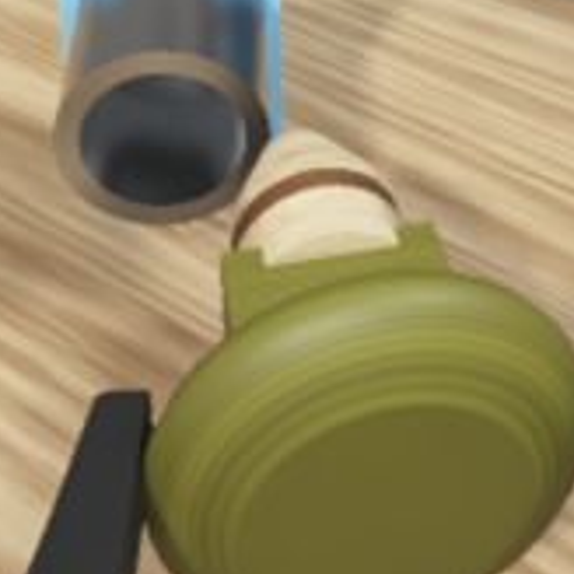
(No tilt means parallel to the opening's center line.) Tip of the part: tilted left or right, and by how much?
Left by 7°

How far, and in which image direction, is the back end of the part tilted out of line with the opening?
7° to the right

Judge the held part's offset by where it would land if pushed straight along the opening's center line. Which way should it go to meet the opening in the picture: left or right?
Left

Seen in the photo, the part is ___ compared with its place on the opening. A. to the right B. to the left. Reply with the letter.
A

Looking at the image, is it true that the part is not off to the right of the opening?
No
